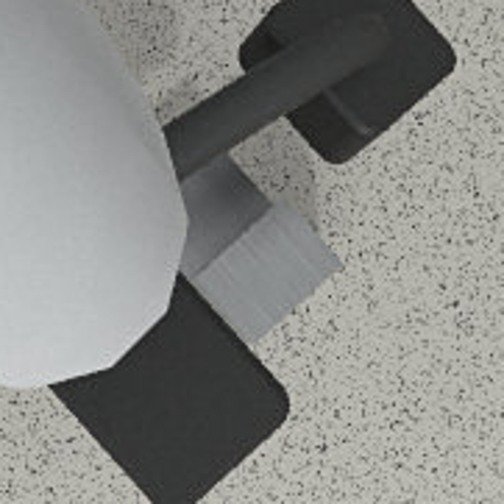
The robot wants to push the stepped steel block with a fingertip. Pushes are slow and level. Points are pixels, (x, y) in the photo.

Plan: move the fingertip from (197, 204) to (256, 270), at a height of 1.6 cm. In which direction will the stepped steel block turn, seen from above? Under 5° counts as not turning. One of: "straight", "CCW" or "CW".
straight
